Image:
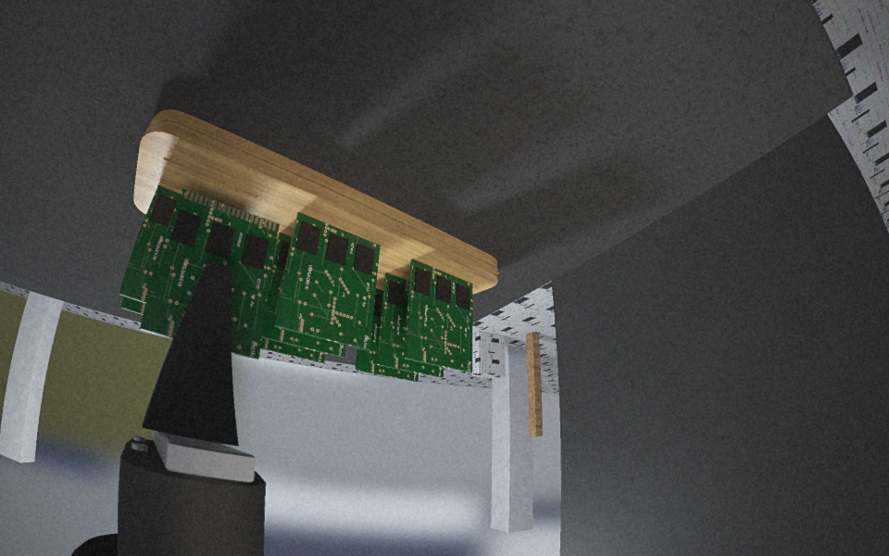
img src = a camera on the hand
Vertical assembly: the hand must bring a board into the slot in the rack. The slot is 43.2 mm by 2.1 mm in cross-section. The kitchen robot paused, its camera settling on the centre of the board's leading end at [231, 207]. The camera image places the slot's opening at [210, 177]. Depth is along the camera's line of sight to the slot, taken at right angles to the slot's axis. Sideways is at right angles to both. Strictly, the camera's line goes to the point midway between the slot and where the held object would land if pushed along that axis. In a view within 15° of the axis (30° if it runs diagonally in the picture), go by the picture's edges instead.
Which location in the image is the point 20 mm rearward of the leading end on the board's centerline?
[219, 250]
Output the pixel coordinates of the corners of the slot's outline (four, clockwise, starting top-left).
[163, 156], [258, 195], [256, 197], [163, 159]
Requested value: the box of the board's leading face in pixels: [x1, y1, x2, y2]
[182, 187, 279, 225]
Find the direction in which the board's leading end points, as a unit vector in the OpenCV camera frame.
[-0.06, -0.88, 0.47]
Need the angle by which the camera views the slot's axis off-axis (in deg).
58°
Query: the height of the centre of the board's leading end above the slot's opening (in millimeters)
10 mm
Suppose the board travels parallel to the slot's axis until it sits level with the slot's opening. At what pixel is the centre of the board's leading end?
[238, 187]
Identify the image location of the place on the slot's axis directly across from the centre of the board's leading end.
[202, 197]
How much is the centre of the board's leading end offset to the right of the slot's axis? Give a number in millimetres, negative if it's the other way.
12
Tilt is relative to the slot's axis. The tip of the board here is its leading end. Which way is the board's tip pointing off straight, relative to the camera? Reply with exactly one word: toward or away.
away
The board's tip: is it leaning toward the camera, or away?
away
